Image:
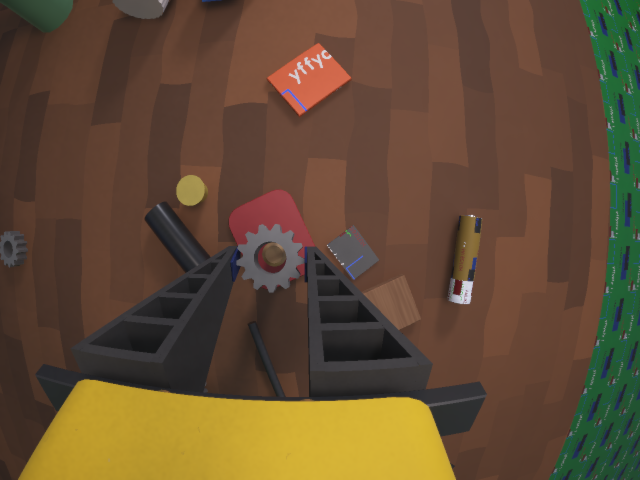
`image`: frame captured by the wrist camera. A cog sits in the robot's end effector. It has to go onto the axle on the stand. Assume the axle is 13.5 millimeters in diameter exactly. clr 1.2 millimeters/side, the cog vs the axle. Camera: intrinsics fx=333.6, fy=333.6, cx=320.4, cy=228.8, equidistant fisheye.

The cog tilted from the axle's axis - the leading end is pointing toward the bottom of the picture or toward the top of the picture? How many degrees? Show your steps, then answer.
Leading end at x=272, y=257
10 mm back along its center line: x=270, y=257
If it were straight, that would be at x=270, y=259
The difference has a component of 2.0 px toward the top of the picture
At about 2.03 px/mm, that's 2.0 / 2.03 = 1.0 mm
Its rear end leans asin(1.0 / 10) = 6° that way, so its leading end points toward the bottom of the picture
=> down, 6°
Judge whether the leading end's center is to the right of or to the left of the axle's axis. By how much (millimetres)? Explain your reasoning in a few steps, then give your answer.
Leading end at x=272, y=257, axle at x=274, y=254
Gap along the axis ≈ 5.6 mm
Pushed straight on, it lands at x=273, y=256
Its miss has a component of 0.4 px to the left
Scale that way ≈ 1.85 px/mm
Offset = 0.4 / 1.85 = 0.2 mm
=> left, 0.2 mm
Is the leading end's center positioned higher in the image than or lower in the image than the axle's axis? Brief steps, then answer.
Leading end at x=272, y=257, axle at x=274, y=254
Gap along the axis ≈ 5.6 mm
Pushed straight on, it lands at x=273, y=256
Its miss has a component of 2.0 px toward the bottom of the picture
Scale that way ≈ 1.85 px/mm
Offset = 2.0 / 1.85 = 1.1 mm
=> lower
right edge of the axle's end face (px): x=282, y=254
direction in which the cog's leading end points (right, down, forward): [-0.05, 0.07, 1.00]
